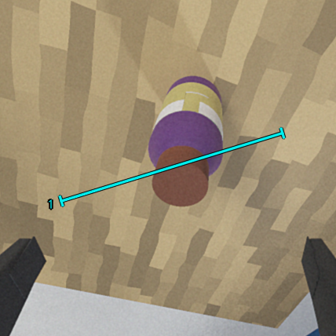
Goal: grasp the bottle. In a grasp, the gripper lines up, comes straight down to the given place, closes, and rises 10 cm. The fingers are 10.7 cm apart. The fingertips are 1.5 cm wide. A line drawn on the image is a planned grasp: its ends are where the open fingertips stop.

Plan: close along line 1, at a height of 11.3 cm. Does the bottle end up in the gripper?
No
